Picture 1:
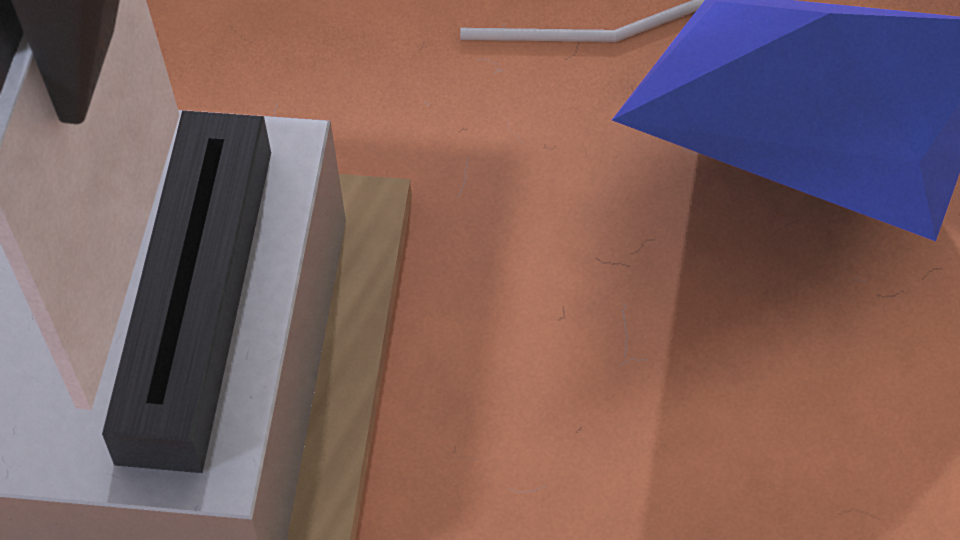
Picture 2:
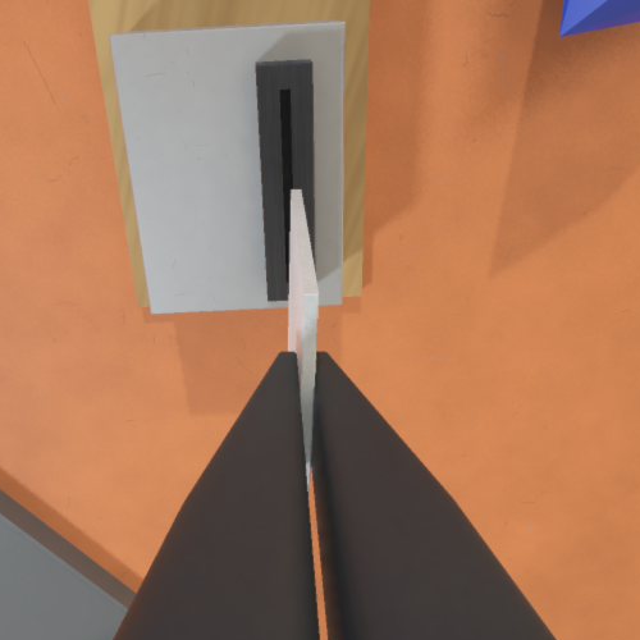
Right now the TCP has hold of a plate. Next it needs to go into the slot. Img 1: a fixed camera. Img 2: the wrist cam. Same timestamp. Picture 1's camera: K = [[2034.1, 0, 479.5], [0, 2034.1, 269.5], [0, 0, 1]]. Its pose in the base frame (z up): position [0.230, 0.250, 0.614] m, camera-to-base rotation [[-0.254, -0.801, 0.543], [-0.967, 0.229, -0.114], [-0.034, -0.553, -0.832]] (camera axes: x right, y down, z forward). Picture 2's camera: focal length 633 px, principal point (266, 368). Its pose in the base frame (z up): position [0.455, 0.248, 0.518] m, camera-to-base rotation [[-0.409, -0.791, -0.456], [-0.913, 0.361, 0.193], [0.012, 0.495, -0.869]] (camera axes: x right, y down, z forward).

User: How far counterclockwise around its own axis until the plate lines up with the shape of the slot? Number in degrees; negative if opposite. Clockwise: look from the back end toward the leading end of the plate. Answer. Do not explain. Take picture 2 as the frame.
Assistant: 2.8

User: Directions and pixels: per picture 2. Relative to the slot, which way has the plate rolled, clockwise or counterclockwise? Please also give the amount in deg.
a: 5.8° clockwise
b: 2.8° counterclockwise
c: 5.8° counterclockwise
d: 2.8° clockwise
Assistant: d

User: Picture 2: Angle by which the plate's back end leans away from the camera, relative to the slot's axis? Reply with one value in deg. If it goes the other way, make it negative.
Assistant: 1.4

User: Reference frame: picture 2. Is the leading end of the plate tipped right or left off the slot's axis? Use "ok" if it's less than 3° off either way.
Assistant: ok

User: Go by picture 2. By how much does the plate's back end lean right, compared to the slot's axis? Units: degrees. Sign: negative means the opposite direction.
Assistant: -0.9

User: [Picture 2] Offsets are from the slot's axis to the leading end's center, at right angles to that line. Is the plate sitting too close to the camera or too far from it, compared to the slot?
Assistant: Too far
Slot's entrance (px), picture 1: (186, 265)
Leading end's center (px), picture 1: (130, 255)
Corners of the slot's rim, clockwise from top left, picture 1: (208, 138), (224, 139), (162, 404), (145, 403)
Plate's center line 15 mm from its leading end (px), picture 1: (108, 195)
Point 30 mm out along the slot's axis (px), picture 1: (154, 149)
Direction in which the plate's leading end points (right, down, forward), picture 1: [0.05, 0.53, 0.85]
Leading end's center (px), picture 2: (293, 294)
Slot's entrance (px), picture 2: (288, 193)
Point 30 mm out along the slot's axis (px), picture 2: (294, 228)
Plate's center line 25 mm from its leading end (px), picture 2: (298, 345)
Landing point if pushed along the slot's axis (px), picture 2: (288, 254)
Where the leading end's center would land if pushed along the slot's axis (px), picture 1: (162, 356)

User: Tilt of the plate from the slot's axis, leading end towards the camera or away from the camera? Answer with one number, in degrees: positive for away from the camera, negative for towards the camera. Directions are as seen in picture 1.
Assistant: 1.0
